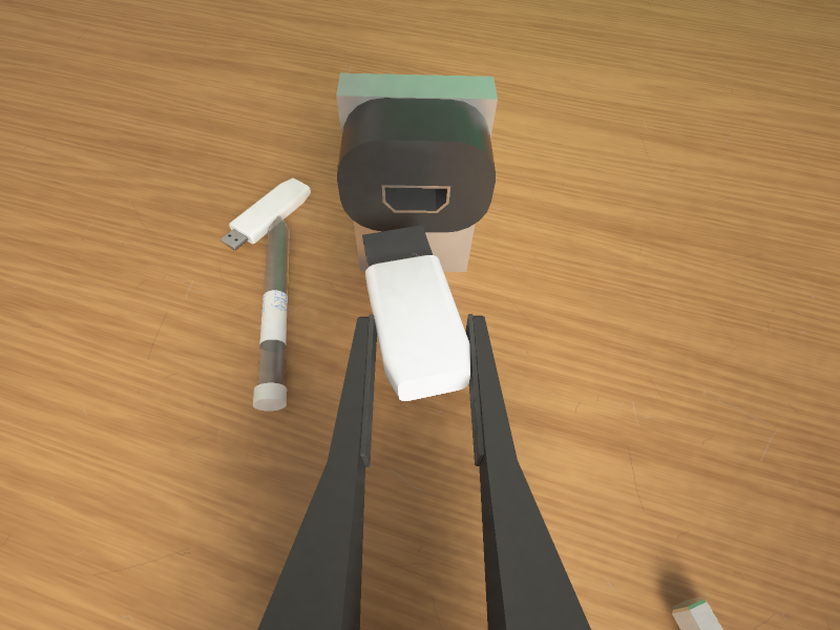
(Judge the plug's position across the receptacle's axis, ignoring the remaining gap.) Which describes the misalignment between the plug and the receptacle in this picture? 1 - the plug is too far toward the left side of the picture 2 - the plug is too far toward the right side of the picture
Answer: 1
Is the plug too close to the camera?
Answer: No.
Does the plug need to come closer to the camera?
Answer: Yes.
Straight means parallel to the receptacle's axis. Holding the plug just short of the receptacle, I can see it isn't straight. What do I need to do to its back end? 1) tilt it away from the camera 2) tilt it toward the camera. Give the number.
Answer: 1
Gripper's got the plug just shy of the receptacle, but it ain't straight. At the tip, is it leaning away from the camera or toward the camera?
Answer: Away
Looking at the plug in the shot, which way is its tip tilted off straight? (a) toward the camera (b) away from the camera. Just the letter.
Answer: b
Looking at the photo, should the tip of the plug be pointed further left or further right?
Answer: It should be pointed further right.
